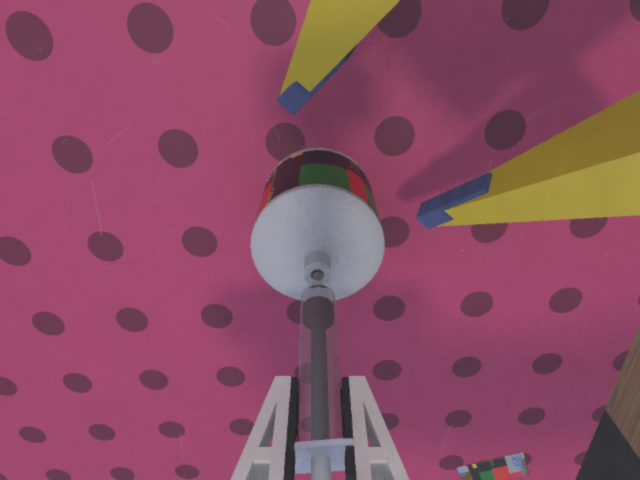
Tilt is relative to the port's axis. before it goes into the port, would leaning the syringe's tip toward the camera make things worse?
yes
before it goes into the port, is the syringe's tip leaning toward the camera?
yes
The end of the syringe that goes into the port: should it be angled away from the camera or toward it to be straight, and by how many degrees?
Away from the camera, 7.5°
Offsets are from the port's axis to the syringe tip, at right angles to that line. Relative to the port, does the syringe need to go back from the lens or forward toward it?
Back from the lens, 1.4 mm.
